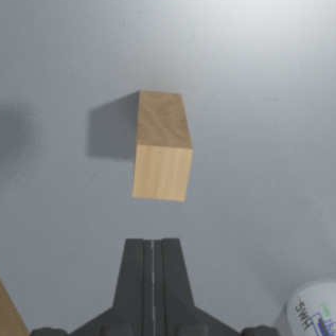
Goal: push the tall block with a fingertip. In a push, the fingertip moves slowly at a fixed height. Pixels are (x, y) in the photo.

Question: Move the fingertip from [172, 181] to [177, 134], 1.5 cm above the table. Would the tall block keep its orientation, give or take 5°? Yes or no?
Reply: No
